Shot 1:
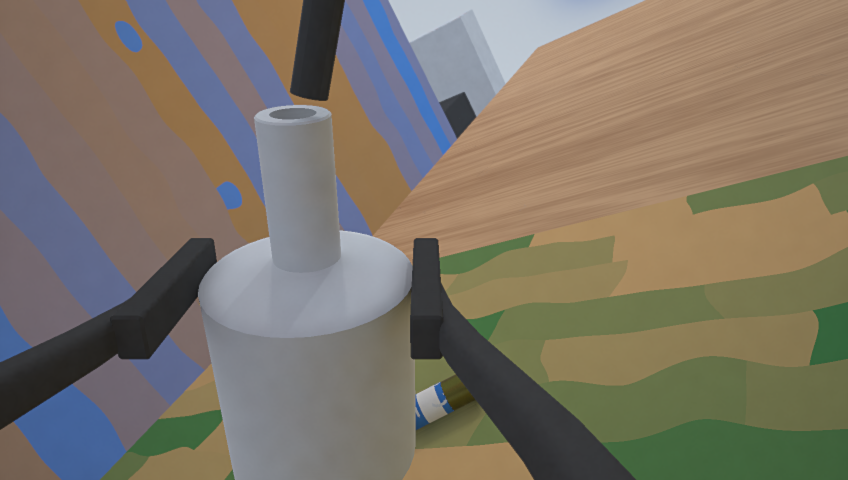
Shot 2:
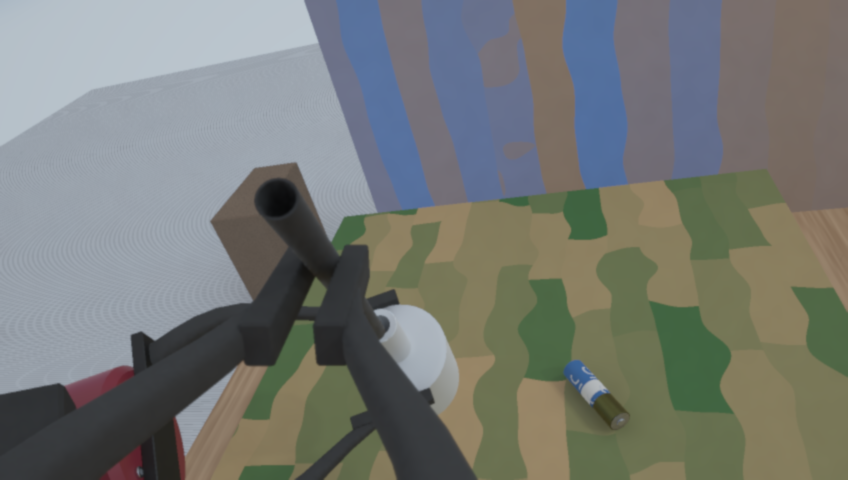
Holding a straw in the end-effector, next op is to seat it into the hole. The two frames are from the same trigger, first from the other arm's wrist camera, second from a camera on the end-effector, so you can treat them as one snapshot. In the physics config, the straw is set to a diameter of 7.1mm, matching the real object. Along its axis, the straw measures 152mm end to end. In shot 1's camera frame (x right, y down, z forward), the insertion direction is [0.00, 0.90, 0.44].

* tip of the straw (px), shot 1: (309, 95)
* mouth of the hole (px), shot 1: (292, 113)
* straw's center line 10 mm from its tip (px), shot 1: (317, 40)
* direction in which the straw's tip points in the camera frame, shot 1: [-0.23, 0.90, 0.37]
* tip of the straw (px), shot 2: (376, 331)
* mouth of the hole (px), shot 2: (379, 325)
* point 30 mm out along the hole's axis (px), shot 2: (360, 298)
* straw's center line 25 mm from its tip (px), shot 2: (369, 322)
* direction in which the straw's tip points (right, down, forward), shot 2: [0.03, 0.29, 0.96]
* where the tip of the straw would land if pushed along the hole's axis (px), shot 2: (378, 334)
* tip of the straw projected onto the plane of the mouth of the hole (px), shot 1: (310, 115)
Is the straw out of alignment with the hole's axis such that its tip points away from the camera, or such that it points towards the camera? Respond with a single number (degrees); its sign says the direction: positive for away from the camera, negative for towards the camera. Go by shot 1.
-1
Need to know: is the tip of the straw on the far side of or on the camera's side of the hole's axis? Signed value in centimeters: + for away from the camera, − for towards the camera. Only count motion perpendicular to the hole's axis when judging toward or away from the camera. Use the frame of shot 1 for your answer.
-0.2
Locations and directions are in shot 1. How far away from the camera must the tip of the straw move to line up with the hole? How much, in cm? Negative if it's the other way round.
0.2
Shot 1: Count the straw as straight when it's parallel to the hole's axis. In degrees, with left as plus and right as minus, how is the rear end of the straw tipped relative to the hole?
-14°
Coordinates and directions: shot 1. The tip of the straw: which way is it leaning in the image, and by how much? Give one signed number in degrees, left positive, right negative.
14°
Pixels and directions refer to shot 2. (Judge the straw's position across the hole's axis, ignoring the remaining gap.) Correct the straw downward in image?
No
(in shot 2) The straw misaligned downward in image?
Yes
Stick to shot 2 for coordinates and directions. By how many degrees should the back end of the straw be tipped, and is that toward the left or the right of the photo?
8°, toward the left.
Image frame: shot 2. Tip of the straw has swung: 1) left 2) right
1
